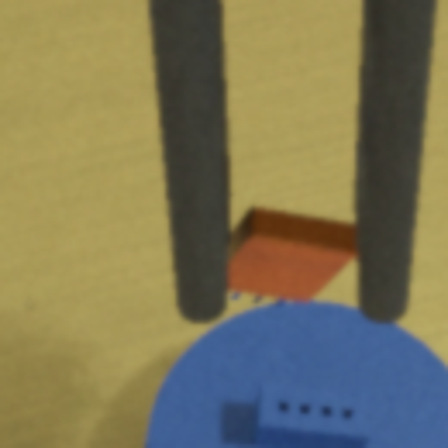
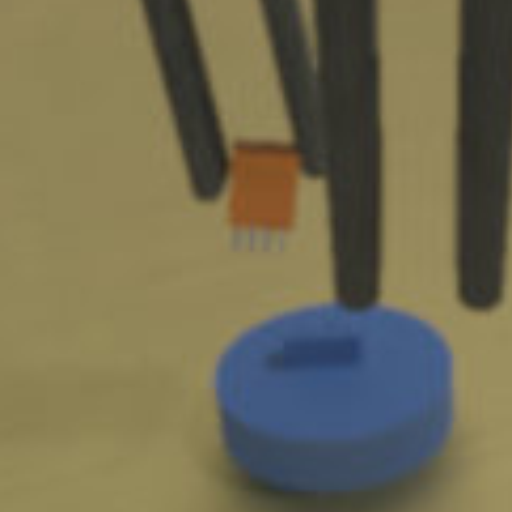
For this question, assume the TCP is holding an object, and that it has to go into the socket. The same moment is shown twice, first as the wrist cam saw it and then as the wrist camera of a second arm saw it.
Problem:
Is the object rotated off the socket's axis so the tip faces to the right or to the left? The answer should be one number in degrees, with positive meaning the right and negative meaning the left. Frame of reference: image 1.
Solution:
-11

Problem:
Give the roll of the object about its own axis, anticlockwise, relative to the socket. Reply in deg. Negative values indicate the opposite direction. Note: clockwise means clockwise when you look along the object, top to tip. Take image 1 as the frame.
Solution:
2

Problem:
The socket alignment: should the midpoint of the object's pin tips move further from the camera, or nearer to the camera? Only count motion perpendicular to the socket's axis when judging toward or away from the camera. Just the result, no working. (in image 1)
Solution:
Nearer

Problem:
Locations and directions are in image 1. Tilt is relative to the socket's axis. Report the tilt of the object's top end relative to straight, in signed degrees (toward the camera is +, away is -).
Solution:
+7°
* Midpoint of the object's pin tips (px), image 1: [244, 297]
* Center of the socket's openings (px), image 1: [315, 409]
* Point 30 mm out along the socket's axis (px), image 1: [364, 285]
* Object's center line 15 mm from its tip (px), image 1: [283, 253]
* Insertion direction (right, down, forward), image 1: [-0.15, 0.53, 0.84]
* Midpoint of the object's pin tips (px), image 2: [258, 251]
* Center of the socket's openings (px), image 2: [322, 328]
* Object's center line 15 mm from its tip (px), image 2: [264, 181]
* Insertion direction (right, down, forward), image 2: [0.04, 0.89, 0.46]
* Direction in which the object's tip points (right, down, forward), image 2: [-0.13, 0.80, 0.59]
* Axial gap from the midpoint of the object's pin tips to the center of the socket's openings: 11.8 mm
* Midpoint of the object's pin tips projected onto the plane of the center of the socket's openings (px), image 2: [265, 309]
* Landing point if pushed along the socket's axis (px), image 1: [232, 345]

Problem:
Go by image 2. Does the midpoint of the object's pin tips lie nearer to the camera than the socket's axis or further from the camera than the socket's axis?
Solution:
Further
